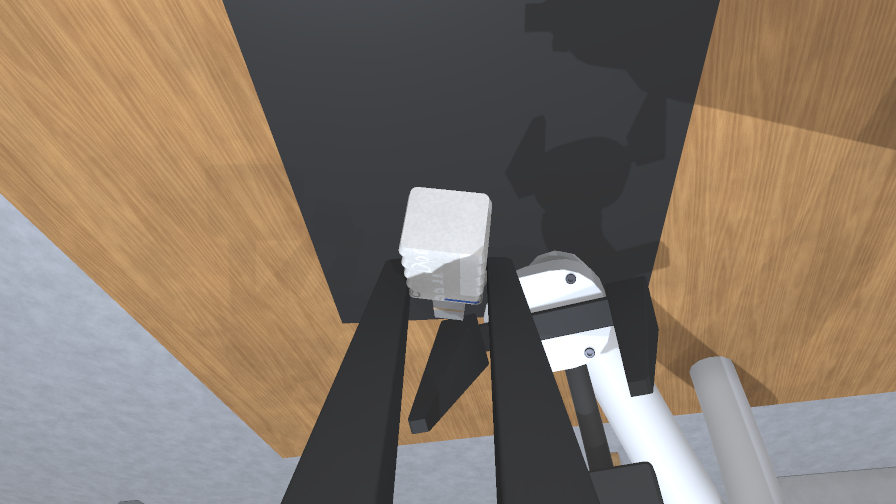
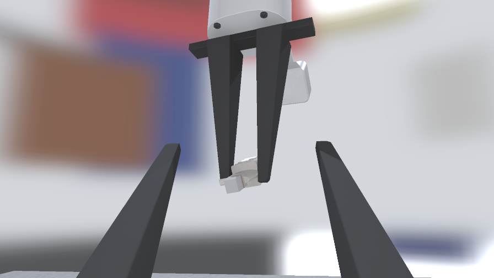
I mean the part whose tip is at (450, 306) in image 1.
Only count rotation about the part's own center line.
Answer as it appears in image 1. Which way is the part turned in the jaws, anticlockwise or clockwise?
clockwise
